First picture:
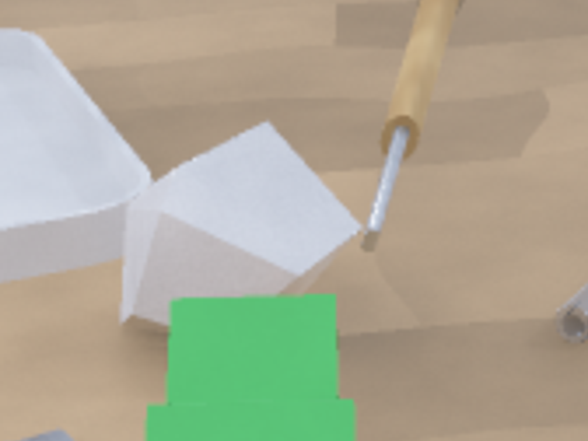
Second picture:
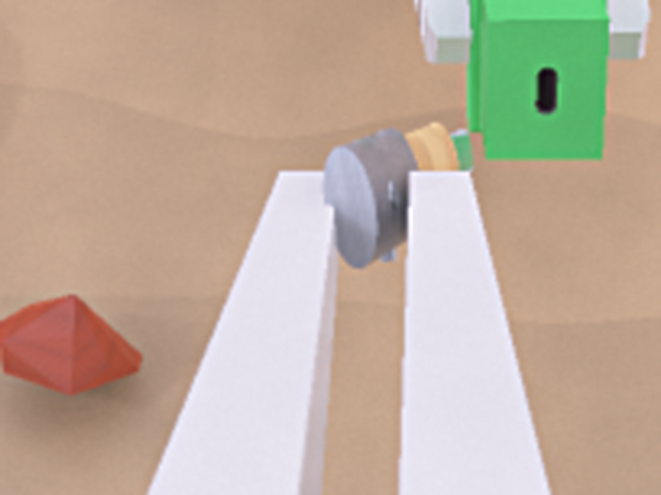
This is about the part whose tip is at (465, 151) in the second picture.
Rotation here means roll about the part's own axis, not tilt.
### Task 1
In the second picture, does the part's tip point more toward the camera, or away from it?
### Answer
Away

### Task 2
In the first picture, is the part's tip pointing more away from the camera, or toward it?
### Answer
Toward

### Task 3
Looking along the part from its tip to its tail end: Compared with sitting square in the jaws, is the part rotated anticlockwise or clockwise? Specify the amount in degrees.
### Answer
Clockwise, 10°
